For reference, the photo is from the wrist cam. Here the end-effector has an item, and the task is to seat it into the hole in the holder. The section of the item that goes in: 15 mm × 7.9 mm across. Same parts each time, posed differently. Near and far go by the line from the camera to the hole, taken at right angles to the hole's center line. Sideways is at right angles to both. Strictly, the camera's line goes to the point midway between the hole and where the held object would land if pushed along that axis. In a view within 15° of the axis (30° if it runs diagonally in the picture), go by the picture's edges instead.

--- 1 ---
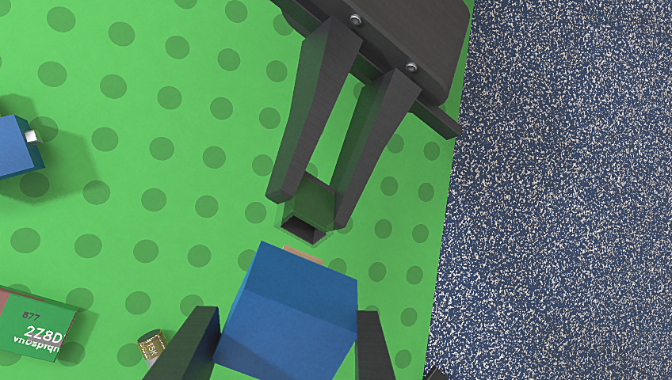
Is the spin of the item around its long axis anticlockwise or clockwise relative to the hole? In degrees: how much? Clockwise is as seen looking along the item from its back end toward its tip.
anticlockwise, 16 degrees
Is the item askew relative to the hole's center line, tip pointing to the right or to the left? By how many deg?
right, 2 degrees
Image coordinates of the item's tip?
[299, 260]
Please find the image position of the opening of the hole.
[303, 230]
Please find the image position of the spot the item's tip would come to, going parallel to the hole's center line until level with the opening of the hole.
[303, 230]
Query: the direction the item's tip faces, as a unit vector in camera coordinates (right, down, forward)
[0.02, -0.37, 0.93]
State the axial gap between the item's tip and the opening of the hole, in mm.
14 mm

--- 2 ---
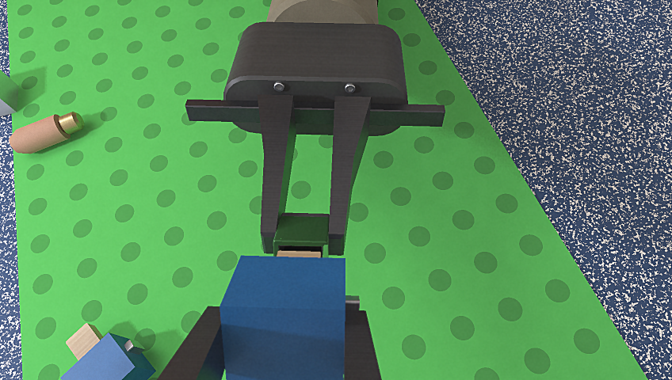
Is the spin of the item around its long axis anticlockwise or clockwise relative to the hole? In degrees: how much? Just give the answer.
0 degrees
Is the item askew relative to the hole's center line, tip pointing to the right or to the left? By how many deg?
0 degrees
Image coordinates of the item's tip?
[299, 260]
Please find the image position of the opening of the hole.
[300, 256]
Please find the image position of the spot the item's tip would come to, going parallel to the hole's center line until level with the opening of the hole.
[300, 256]
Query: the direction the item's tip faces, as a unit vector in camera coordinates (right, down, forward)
[0.02, -0.37, 0.93]
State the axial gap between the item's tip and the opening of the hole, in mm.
3 mm

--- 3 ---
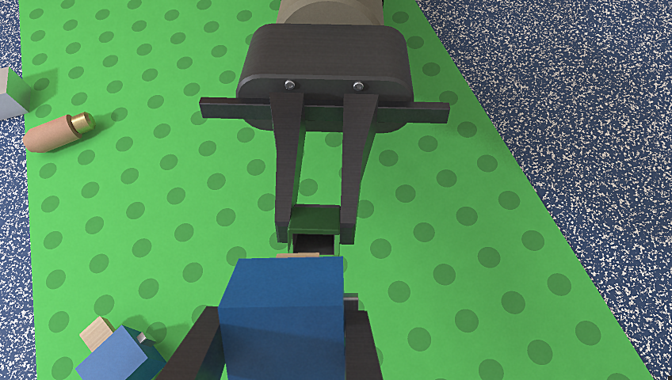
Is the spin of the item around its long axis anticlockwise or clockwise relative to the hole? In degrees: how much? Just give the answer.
anticlockwise, 3 degrees
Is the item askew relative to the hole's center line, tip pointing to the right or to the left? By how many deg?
0 degrees
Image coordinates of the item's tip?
[298, 262]
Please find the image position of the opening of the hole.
[313, 244]
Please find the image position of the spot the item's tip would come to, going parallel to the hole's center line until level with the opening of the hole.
[301, 247]
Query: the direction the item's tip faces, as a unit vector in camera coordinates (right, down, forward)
[0.02, -0.35, 0.94]
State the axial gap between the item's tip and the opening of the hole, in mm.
11 mm

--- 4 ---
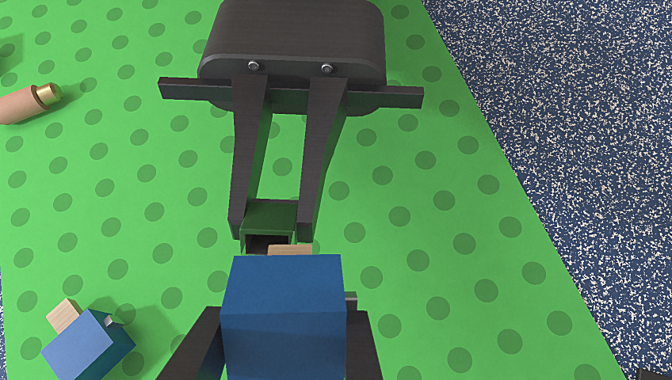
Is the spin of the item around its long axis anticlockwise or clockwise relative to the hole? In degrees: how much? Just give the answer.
anticlockwise, 1 degree
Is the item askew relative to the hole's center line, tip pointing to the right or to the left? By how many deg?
left, 4 degrees
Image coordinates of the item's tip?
[290, 253]
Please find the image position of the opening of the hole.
[267, 245]
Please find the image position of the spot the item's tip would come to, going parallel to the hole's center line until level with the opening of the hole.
[291, 248]
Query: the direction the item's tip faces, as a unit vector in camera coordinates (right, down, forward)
[-0.05, -0.44, 0.89]
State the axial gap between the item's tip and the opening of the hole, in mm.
4 mm

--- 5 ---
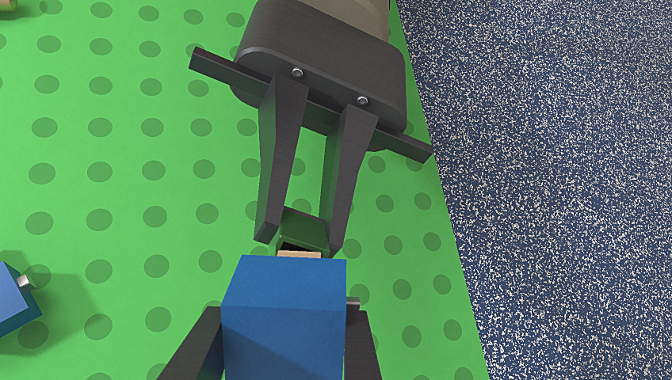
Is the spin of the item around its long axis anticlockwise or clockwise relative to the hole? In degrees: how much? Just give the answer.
anticlockwise, 22 degrees
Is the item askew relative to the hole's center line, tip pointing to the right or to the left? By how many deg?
right, 8 degrees
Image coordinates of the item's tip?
[299, 260]
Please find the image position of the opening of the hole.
[299, 257]
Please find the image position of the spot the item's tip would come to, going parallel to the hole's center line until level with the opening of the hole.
[299, 257]
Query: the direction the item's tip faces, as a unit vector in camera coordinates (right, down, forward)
[0.02, -0.37, 0.93]
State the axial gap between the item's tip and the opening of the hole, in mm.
2 mm

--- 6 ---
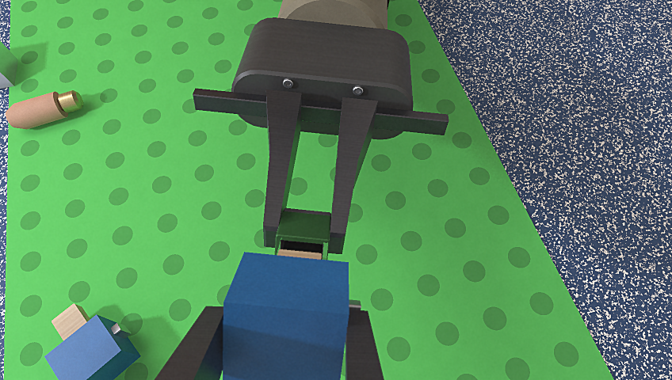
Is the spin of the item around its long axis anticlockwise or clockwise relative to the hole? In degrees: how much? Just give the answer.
0 degrees
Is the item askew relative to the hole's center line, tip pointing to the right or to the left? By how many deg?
0 degrees
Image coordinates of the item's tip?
[299, 260]
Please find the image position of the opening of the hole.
[301, 252]
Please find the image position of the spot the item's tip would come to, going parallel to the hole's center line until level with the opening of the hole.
[301, 252]
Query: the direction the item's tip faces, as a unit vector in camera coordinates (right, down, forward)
[0.02, -0.37, 0.93]
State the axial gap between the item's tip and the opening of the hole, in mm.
6 mm

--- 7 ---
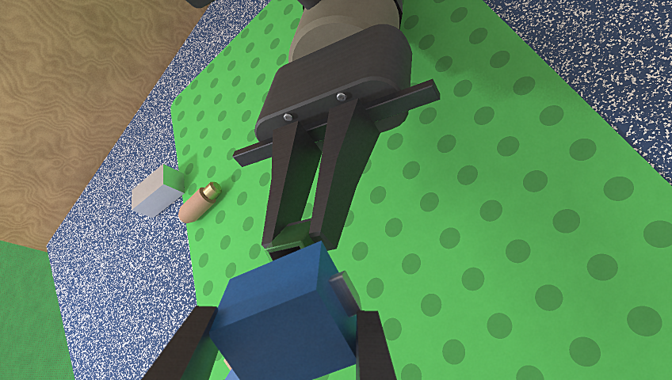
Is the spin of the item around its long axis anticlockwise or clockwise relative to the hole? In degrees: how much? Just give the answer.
anticlockwise, 2 degrees
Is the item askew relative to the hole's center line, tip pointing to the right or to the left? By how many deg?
left, 14 degrees
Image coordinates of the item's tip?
[299, 260]
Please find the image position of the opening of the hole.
[288, 258]
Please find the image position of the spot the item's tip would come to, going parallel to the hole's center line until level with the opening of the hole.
[322, 231]
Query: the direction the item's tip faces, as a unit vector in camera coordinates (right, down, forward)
[0.02, -0.37, 0.93]
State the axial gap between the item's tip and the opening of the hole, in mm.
22 mm

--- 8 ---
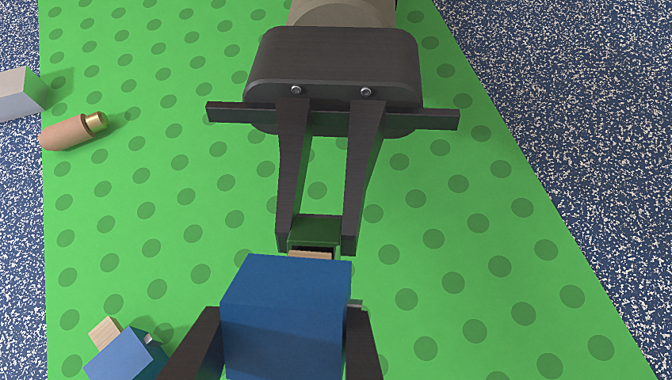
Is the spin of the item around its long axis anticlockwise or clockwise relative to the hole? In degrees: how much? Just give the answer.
0 degrees
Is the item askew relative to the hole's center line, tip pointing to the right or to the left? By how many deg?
right, 3 degrees
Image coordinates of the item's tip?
[310, 260]
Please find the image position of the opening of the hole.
[313, 256]
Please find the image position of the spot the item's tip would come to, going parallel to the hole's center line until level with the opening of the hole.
[312, 251]
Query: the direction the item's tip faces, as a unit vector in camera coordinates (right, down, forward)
[0.12, -0.37, 0.92]
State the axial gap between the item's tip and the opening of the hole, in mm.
7 mm
